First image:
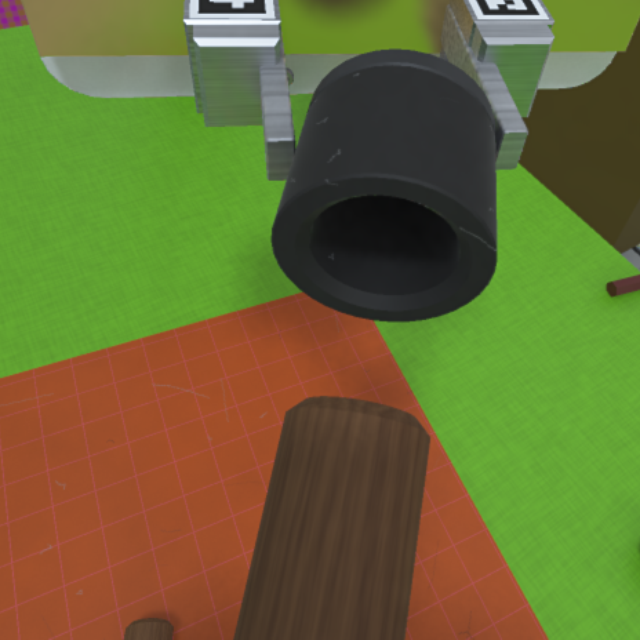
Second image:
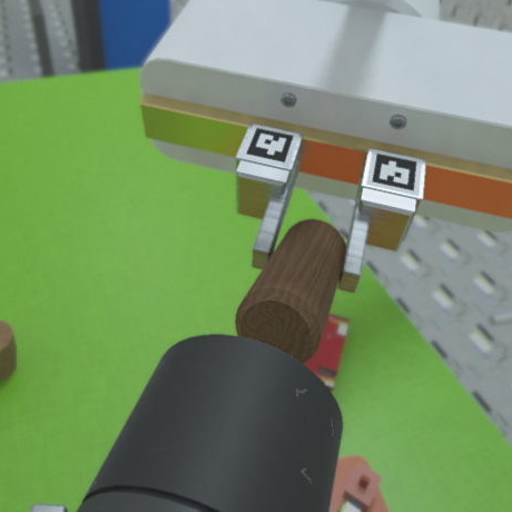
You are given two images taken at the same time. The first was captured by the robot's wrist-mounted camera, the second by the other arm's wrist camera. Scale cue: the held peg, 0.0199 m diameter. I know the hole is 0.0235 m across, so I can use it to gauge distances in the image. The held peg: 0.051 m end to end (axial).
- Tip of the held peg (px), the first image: [360, 412]
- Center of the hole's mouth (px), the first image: [382, 258]
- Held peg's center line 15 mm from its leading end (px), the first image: [339, 531]
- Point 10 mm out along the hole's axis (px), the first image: [375, 312]
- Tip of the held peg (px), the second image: [274, 333]
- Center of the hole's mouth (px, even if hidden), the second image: [246, 402]
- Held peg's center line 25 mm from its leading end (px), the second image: [298, 283]
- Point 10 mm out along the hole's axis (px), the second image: [262, 359]
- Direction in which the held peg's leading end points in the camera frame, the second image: [-0.28, 0.25, -0.93]
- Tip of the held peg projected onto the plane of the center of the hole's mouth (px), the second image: [244, 422]
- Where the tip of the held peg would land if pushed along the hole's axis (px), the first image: [378, 282]
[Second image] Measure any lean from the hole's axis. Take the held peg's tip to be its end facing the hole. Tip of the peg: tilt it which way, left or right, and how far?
4° to the right
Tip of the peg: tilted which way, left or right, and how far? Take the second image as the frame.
4° to the left
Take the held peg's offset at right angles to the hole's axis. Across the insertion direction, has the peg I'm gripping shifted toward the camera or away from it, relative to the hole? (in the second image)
It has shifted away from the camera.
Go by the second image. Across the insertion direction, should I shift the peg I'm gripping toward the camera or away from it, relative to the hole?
I should shift it toward the camera.
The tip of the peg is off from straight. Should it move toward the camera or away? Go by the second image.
away
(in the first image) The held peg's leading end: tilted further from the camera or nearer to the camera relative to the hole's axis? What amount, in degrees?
Nearer, 15°
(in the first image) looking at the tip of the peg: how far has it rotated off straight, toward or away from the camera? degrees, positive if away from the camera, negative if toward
-15°
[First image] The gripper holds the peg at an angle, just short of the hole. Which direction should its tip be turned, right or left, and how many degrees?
Left, 2 degrees
